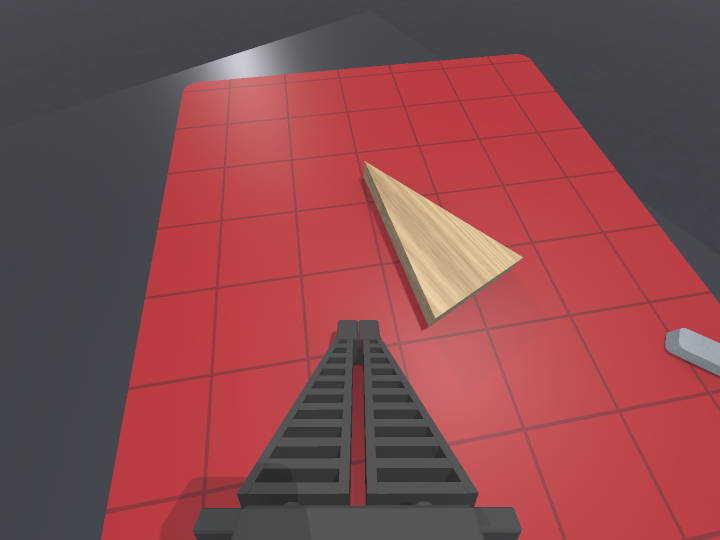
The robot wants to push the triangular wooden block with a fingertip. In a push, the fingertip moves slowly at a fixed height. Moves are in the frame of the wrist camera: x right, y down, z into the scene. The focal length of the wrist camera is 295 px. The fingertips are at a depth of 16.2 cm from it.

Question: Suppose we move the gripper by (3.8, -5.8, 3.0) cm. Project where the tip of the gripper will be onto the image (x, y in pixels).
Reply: (417, 234)

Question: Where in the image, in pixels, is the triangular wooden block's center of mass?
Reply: (433, 244)

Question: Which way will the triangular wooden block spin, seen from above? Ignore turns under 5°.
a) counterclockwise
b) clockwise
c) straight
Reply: b
